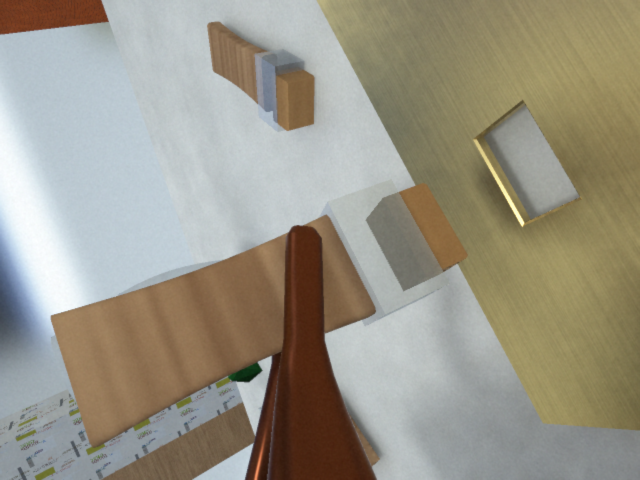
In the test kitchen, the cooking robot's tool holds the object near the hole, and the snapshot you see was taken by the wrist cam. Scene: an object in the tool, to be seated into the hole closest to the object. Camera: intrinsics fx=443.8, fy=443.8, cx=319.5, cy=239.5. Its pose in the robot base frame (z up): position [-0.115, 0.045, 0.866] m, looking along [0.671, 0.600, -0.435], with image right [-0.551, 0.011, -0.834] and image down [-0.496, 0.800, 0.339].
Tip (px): (435, 228)
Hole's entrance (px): (522, 166)
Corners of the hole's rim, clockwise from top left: (475, 140), (522, 103), (578, 198), (522, 223)
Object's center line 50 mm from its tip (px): (153, 347)
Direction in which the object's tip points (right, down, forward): [0.87, -0.34, 0.35]
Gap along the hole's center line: 10.9 mm
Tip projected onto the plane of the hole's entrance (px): (476, 209)
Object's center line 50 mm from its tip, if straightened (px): (156, 355)
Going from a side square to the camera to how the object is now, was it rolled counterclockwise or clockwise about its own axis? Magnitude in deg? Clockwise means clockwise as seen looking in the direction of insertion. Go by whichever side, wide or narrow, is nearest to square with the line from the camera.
Counterclockwise, 10 degrees
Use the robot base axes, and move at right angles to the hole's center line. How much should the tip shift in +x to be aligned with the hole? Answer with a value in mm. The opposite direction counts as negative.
-6.5
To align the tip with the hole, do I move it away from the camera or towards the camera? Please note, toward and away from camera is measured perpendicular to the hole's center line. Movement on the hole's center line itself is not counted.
Towards
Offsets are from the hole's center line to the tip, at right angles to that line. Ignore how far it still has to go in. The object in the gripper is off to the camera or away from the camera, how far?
Away from the camera, 13.0 mm.
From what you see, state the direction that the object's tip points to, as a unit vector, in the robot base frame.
[-0.08, -0.05, -1.00]
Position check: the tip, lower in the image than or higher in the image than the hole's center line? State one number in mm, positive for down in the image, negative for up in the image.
3.7
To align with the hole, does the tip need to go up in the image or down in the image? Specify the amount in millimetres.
Up, 3.7 mm
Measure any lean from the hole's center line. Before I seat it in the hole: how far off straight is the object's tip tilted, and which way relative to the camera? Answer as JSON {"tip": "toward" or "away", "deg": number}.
{"tip": "toward", "deg": 5}
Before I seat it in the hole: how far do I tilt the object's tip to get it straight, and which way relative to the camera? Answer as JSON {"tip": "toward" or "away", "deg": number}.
{"tip": "away", "deg": 5}
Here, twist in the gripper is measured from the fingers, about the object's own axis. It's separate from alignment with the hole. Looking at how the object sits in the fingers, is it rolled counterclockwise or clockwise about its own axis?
Clockwise
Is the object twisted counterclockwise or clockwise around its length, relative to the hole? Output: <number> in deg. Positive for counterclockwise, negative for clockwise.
5
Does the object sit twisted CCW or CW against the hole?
It sits twisted 5° CCW.
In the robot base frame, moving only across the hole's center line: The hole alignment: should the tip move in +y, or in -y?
-y
